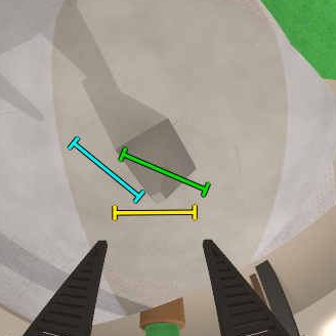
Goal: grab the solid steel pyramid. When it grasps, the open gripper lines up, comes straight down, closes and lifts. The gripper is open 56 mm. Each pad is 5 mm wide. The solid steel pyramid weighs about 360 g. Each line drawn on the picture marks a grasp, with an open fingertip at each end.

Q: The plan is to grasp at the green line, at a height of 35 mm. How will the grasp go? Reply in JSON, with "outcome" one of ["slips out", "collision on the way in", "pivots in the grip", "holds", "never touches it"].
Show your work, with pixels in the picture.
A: Open fingertips: (123, 154) and (205, 189)
Way in: clear.
The fingers overlap it by 19 mm from their tips.
They meet a corner or a slope.
That's too steep for friction to hold.
Answer: {"outcome": "slips out"}
